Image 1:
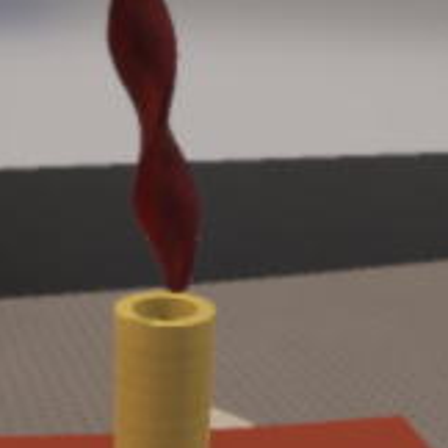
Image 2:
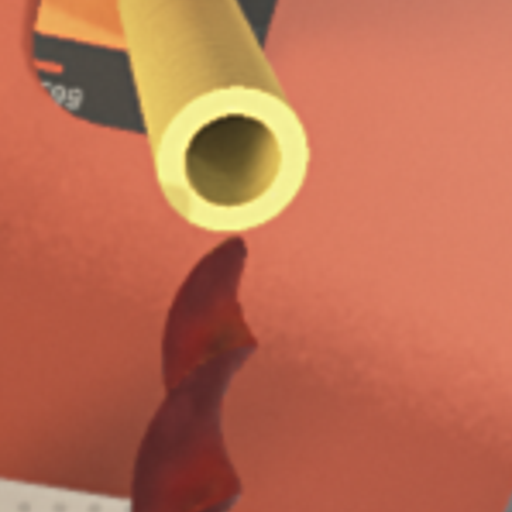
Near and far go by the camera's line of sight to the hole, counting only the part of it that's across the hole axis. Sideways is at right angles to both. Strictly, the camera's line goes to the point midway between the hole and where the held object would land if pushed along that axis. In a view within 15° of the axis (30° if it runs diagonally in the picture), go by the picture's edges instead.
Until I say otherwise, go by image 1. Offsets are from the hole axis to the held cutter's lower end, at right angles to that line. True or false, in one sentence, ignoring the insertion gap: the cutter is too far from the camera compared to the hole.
False, it is not too far from the camera.

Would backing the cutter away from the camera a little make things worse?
No

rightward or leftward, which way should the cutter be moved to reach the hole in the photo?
leftward

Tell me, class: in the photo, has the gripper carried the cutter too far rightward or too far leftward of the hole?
It has carried it too far rightward.

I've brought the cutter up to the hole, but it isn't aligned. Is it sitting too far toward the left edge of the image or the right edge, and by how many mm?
The right edge, 1.6 mm

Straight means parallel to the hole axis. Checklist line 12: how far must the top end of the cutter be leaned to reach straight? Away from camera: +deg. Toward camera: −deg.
7°

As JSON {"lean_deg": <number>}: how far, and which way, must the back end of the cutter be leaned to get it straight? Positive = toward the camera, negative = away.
{"lean_deg": -7}

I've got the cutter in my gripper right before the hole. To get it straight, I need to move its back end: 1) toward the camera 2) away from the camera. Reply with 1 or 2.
2

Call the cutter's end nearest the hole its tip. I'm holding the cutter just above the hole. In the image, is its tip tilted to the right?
Yes
